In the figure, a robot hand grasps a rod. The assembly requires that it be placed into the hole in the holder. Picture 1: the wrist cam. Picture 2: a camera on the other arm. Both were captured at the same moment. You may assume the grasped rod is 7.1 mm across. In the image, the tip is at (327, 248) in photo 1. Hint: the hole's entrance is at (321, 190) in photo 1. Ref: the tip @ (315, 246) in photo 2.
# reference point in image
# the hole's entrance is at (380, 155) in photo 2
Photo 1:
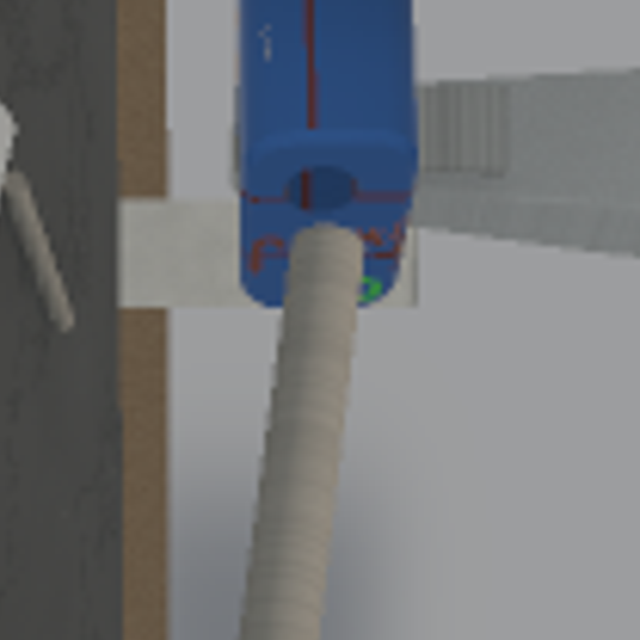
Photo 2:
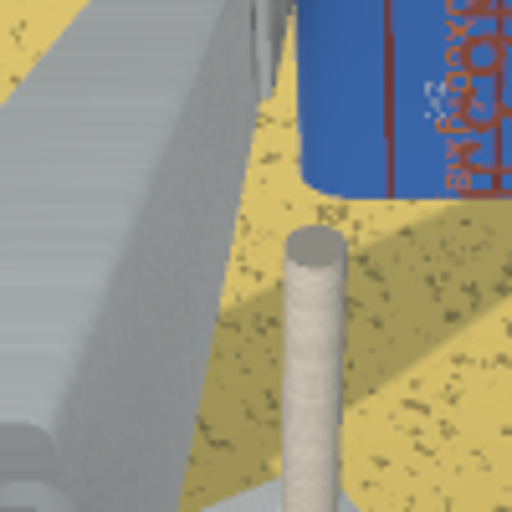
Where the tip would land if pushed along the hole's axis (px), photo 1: (325, 145)
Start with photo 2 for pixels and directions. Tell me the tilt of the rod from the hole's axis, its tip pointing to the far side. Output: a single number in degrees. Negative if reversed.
-8
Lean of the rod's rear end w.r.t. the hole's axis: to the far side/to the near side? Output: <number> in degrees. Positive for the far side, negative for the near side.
+8
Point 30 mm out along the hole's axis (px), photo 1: (328, 459)
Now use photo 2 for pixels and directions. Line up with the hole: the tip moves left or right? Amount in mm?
Right, 7.2 mm
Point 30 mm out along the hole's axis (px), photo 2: (383, 385)
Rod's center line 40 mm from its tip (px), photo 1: (279, 630)
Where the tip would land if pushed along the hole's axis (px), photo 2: (313, 155)
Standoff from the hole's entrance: 11.4 mm
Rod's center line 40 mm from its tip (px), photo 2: (310, 495)
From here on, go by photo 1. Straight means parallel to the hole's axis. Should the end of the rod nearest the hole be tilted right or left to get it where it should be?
left
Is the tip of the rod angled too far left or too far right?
Too far right
